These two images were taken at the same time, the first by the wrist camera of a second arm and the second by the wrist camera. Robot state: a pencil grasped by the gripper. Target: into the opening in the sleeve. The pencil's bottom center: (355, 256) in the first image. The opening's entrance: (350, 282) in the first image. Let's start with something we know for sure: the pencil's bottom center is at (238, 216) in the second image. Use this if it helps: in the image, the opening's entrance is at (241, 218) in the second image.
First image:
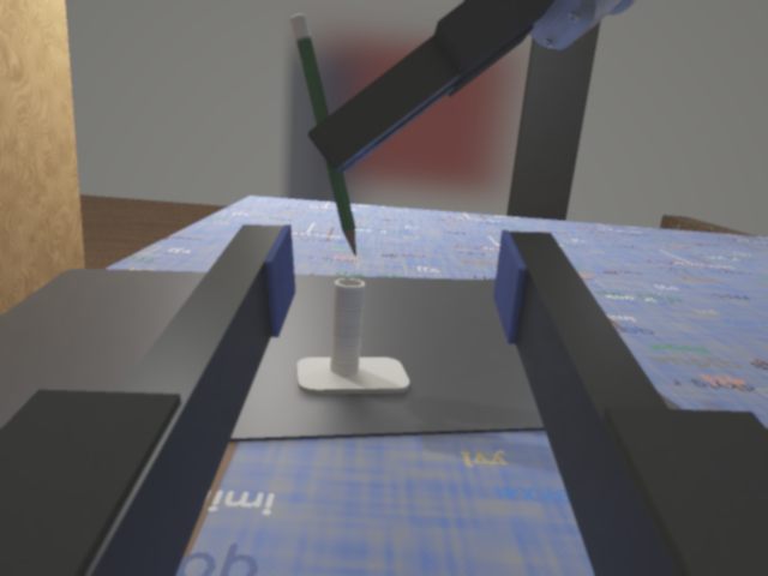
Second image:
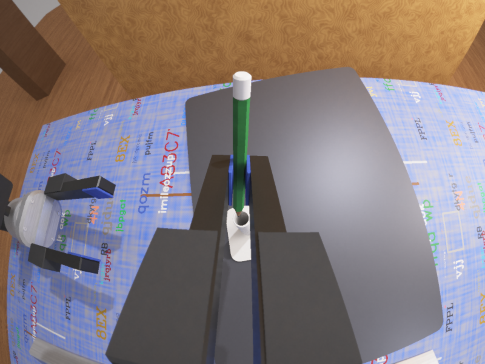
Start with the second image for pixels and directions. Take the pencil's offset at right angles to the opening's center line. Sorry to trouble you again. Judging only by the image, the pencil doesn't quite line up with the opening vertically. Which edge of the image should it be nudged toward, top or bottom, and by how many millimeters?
Top, 2 mm

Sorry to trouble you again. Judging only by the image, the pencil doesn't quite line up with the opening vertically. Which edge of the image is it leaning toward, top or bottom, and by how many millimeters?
Bottom, 2 mm

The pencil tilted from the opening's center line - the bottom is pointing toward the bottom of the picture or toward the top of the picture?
Down

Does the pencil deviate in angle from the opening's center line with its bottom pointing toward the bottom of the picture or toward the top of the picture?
Down

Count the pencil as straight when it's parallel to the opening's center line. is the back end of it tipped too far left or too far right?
right

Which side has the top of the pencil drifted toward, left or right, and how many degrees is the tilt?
Right, 10°
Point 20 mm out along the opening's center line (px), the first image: (352, 243)
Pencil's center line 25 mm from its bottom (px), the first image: (343, 206)
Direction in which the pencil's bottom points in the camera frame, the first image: [0.23, 0.97, 0.11]
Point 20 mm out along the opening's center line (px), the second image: (237, 212)
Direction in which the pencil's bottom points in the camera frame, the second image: [0.00, 0.63, 0.78]
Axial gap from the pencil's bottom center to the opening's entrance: 14 mm
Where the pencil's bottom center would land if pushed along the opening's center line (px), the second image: (241, 220)
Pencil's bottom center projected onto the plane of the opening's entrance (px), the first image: (353, 283)

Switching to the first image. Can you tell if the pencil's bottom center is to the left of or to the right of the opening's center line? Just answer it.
Right

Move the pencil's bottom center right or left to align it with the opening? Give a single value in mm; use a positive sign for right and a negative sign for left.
-2
